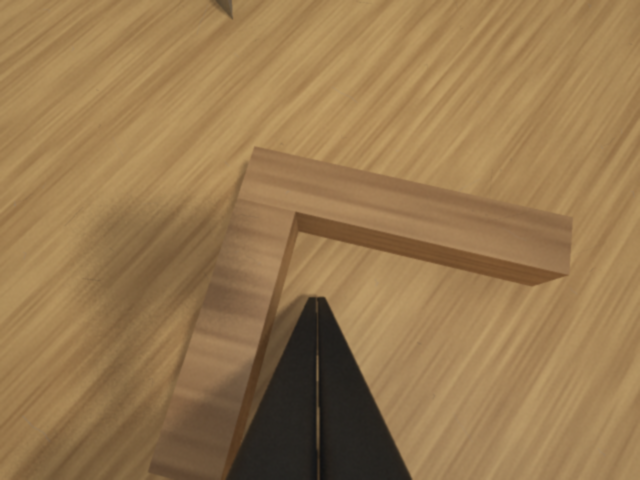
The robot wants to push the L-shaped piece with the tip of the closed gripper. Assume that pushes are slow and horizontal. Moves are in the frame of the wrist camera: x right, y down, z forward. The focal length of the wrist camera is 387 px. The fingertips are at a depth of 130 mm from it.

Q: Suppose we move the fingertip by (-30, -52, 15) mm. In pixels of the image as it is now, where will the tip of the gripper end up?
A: (238, 161)

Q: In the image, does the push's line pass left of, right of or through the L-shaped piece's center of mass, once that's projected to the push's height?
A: Left of it

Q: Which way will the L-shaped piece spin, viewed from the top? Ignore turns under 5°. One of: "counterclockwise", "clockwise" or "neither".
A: clockwise
